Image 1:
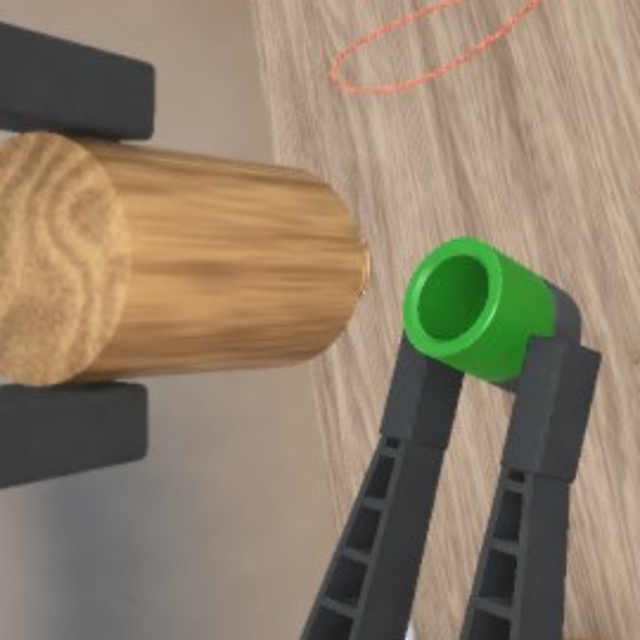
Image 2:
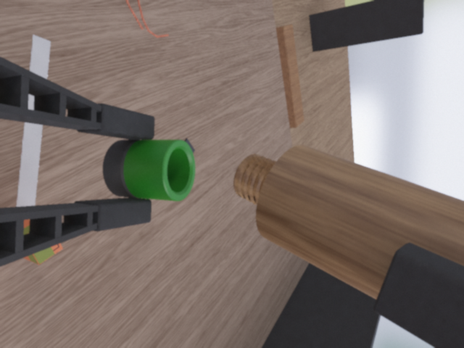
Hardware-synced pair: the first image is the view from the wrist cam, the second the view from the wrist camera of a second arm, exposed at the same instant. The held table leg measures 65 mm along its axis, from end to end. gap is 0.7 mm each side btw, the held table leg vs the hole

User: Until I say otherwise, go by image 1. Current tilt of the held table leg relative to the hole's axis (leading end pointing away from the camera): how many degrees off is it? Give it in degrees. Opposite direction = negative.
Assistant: 22

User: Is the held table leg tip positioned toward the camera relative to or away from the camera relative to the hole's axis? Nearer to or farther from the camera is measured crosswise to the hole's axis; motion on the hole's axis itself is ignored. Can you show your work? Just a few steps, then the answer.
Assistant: Image 1: leading end at (333, 268), hole at (449, 295)
Image 2: leading end at (248, 175), hole at (180, 170)
Let g be the gap along the axis, d the offset away from image 1's camera, and s the offset downward in image 1
s ≈ 5.1 mm
In image 1 it looks 19.5 mm out along the axis: 0.7 g + 0.71 d - 0.01 s = 19.5
In image 2 it looks 0.7 mm across the axis (down is positive): -0.97 d - 0.25 s = 0.7
Solving: g = 30.0 mm, d = -2.0 mm
=> Toward

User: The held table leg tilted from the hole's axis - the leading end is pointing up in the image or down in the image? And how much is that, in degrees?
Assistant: Up, 12 deg
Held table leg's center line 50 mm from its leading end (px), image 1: (125, 262)
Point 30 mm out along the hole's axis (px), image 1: (339, 237)
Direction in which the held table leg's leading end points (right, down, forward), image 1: [0.45, -0.02, 0.89]
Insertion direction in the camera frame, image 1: [0.64, 0.32, 0.70]
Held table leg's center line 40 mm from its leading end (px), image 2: (360, 225)
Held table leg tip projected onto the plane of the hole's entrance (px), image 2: (173, 172)
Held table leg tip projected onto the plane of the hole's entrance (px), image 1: (443, 323)

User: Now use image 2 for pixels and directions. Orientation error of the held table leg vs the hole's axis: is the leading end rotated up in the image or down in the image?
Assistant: Up

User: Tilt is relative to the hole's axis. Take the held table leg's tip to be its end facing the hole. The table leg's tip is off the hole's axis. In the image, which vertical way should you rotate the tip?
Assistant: Down

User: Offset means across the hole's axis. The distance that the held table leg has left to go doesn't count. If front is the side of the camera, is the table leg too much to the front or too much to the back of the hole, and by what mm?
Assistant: Too much to the front, 5.5 mm.

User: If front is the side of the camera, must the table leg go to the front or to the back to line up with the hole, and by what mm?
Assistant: To the back, 5.5 mm.
